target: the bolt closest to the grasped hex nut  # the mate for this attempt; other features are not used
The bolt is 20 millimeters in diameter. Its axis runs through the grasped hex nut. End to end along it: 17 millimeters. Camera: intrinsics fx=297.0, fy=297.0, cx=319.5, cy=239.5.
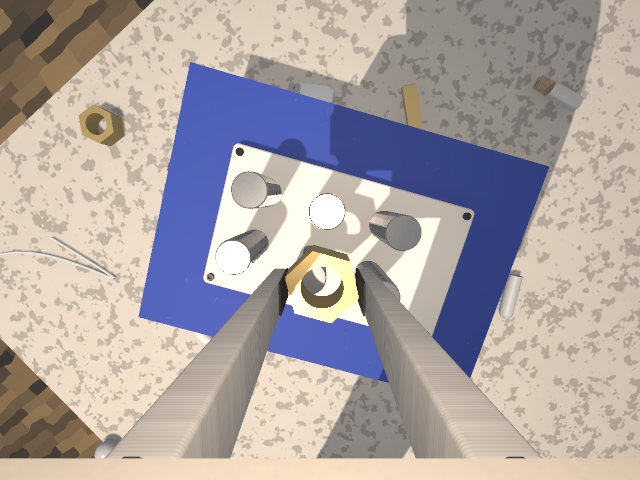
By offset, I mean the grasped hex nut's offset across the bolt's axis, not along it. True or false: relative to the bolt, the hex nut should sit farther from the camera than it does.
True
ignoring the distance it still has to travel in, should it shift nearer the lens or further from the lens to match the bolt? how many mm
further from the lens, 1 mm
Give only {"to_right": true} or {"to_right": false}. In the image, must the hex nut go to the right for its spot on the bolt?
{"to_right": false}
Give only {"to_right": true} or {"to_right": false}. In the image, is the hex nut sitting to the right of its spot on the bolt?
{"to_right": true}
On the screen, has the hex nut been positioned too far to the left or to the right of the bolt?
It has been positioned too far to the right.
